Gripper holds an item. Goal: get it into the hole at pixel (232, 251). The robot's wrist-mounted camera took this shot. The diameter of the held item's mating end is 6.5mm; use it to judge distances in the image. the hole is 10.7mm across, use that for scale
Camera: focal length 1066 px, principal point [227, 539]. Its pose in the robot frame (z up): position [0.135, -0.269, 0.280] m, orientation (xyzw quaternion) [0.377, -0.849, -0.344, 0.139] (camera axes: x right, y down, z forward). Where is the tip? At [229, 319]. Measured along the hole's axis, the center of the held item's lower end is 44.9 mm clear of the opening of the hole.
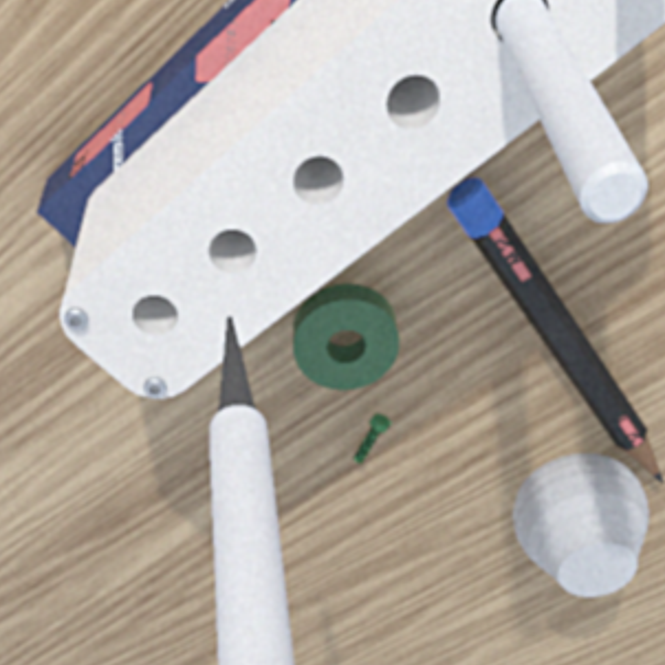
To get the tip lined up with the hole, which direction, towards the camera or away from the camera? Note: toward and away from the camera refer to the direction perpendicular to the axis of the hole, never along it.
away

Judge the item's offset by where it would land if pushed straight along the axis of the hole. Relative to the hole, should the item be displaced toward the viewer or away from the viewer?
Away from the viewer

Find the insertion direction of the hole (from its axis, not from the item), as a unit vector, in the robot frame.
[0.00, 0.00, -1.00]

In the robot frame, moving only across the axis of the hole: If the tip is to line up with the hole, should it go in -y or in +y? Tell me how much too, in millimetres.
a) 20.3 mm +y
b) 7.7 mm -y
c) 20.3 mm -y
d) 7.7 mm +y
d

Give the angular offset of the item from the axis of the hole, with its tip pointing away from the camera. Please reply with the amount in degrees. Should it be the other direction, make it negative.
5

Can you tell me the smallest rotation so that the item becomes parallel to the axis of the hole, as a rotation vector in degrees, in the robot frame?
[-6, -2, 0]

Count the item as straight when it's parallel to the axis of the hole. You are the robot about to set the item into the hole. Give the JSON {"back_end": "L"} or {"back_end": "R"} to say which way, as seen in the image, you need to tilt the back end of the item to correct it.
{"back_end": "L"}

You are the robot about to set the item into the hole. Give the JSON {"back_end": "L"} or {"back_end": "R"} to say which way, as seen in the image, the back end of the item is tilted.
{"back_end": "R"}
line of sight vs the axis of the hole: 28°
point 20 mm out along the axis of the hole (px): [230, 300]
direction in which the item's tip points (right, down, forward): [-0.03, -0.62, 0.78]
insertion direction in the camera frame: [0.02, -0.69, 0.72]
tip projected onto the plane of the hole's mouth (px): [234, 203]
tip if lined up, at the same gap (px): [227, 370]
